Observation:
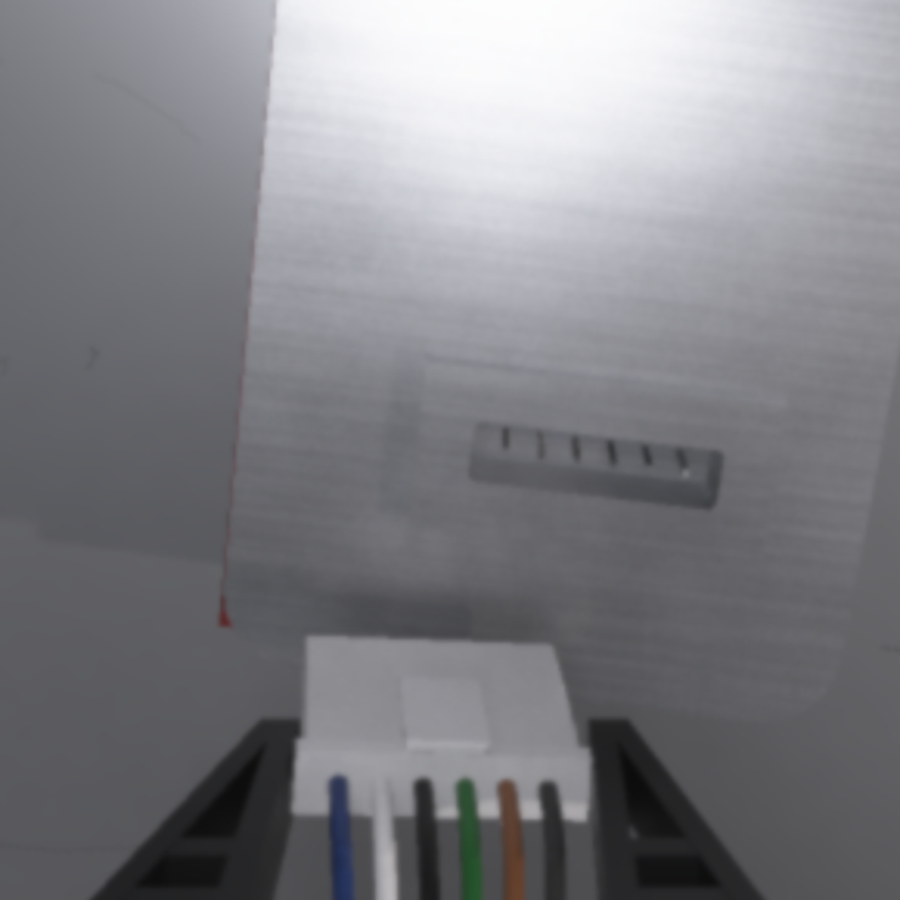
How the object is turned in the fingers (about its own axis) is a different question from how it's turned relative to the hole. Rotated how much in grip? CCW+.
-6°
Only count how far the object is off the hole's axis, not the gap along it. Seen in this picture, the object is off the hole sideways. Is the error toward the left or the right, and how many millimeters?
Toward the left, 19.1 mm
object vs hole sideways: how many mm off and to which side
19.1 mm, left
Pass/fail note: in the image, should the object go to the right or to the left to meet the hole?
To the right
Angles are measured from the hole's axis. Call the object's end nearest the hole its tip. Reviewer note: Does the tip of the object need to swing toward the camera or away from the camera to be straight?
The tip needs to swing 5° away from the camera.
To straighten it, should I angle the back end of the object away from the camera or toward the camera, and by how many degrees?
Toward the camera, 5 degrees
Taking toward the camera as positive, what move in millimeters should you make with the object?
21.9 mm
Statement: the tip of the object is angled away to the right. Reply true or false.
false
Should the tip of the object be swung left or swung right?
It should be swung right.
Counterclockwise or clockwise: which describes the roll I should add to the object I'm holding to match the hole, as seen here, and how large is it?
Clockwise, 2°.
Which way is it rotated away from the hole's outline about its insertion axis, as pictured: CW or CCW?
CCW
